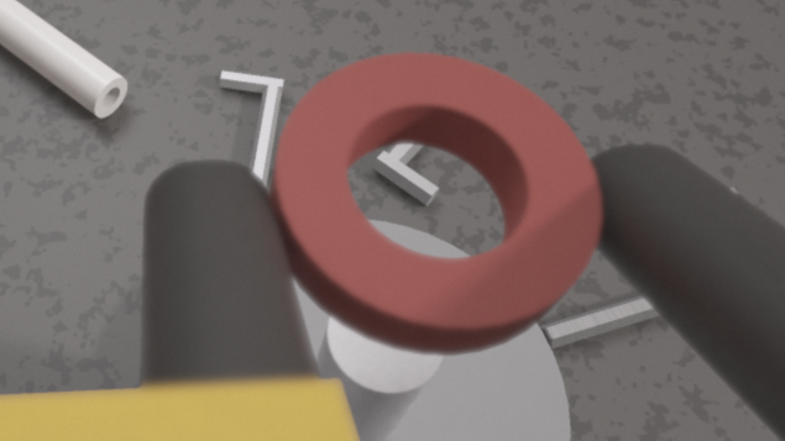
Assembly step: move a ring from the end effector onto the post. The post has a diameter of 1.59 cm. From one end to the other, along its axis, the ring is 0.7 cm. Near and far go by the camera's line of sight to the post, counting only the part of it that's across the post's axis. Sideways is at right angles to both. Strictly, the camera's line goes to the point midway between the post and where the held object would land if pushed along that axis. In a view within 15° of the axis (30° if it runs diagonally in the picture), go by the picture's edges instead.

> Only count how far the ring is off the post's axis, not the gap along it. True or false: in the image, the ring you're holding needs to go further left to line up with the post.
False

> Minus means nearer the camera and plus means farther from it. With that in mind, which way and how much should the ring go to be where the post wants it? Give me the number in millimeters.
+2.5 mm

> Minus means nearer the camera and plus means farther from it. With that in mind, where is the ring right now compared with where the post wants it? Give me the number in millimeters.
-2.5 mm

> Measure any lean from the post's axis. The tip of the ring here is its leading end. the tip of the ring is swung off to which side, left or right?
left
